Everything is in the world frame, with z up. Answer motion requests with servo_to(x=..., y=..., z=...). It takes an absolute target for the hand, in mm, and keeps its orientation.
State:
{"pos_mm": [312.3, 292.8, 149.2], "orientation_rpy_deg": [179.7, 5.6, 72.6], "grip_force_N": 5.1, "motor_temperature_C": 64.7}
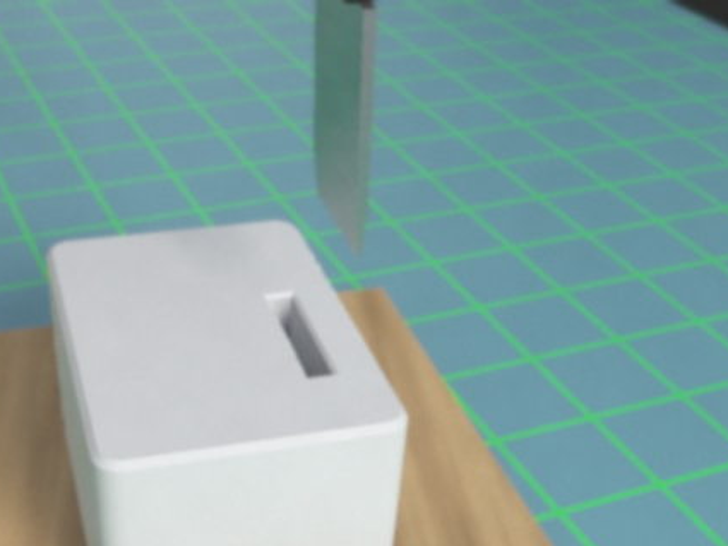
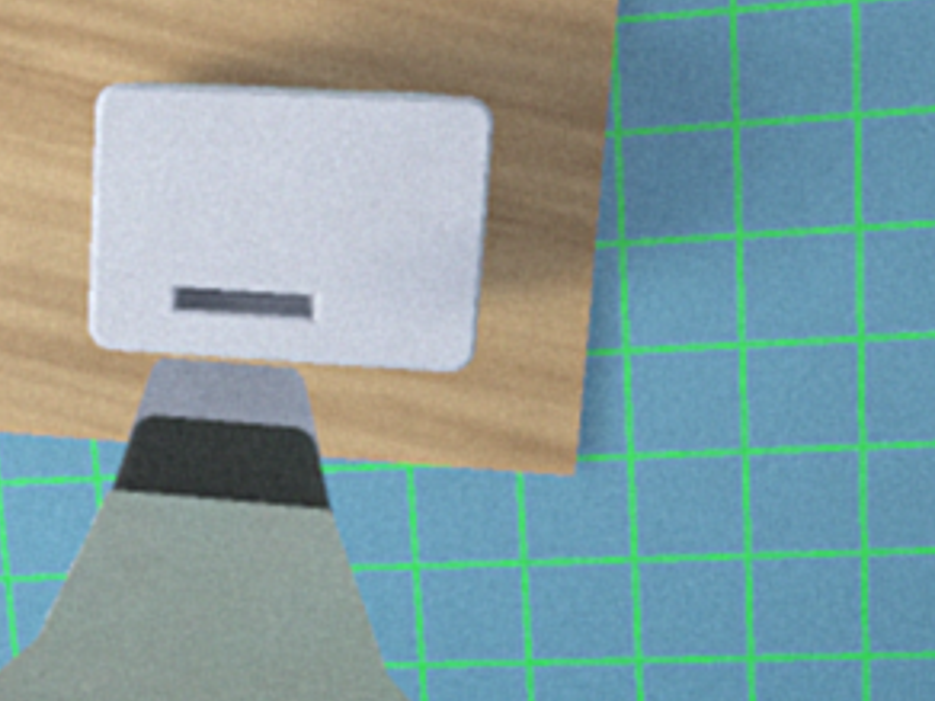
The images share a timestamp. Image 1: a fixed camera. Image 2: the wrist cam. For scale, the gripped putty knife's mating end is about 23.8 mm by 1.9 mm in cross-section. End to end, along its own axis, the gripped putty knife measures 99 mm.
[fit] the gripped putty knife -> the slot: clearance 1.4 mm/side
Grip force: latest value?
5.1 N
